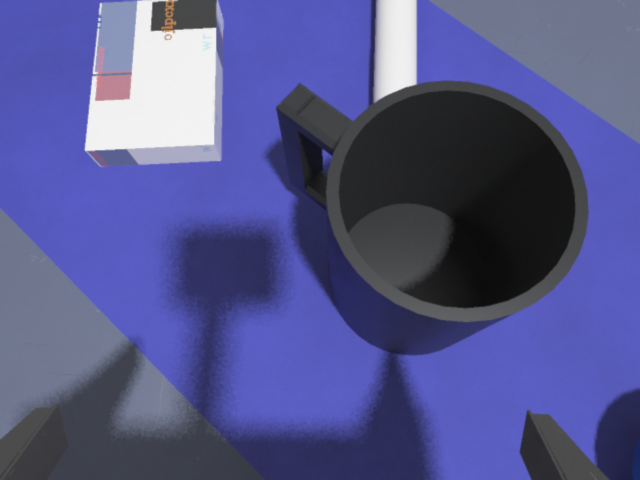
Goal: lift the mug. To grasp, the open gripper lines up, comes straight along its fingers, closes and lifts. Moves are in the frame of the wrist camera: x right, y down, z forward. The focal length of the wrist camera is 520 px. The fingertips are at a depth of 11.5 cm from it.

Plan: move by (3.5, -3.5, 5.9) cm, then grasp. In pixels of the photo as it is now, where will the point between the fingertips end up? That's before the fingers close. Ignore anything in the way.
(405, 260)

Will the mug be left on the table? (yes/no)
no

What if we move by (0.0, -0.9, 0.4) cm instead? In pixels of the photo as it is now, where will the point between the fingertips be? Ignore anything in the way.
(291, 382)

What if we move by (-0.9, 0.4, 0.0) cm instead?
(251, 445)
